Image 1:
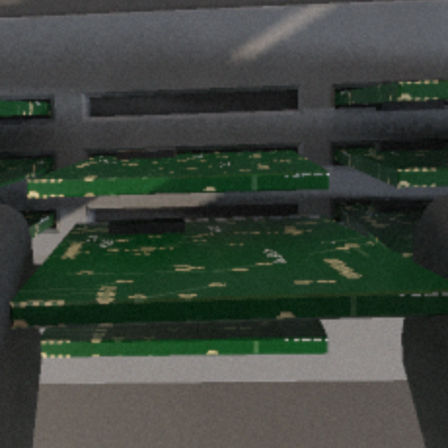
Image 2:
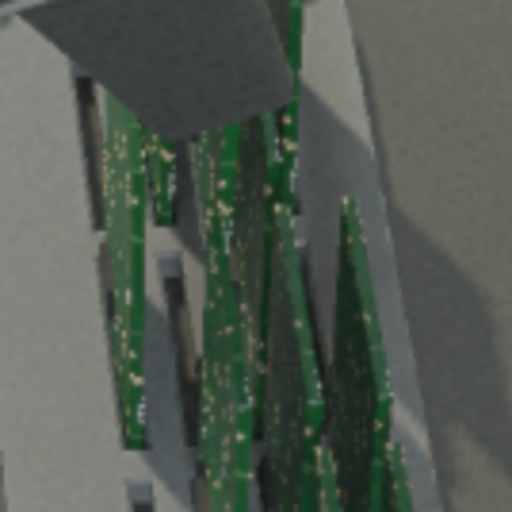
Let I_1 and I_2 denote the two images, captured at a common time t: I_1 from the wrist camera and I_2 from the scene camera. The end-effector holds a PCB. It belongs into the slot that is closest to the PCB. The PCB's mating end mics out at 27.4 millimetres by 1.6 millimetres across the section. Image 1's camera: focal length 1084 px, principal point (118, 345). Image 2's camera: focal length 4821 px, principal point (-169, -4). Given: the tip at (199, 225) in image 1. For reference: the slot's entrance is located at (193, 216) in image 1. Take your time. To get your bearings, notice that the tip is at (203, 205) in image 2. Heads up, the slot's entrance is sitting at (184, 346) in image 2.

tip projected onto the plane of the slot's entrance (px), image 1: (203, 204)
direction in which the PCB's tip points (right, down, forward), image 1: [0.03, -0.20, 0.98]
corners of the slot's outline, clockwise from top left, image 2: (160, 255), (181, 253), (210, 440), (188, 442)
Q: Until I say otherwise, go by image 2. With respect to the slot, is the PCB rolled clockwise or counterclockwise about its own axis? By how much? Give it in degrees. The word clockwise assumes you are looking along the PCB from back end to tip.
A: 0°
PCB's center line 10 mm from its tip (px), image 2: (207, 154)
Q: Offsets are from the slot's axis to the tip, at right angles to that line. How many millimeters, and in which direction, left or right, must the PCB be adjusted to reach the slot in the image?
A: 1.8 mm, left
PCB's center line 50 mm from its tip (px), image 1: (228, 293)
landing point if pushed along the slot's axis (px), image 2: (199, 355)
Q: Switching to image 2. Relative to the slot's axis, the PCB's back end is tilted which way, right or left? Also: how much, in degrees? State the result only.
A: right, 1°
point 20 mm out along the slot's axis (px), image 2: (187, 242)
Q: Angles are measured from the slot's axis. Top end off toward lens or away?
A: toward
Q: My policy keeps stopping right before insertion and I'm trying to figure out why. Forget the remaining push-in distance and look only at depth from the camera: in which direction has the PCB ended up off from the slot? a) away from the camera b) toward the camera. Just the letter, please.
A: b
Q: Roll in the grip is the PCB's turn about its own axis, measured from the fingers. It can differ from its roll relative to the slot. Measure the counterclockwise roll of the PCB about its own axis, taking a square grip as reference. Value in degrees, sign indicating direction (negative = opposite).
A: 1
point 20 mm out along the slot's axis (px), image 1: (188, 231)
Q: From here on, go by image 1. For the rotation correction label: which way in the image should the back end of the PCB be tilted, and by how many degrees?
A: Left, 3°
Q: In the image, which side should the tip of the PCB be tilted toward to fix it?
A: Right
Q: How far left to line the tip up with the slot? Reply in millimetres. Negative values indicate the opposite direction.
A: 1.4
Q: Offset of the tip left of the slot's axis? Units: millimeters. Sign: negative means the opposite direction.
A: -1.4
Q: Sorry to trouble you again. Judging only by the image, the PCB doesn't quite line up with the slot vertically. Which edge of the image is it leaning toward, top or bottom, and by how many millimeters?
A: Top, 1.6 mm
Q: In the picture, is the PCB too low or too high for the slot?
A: It's too high in the picture.
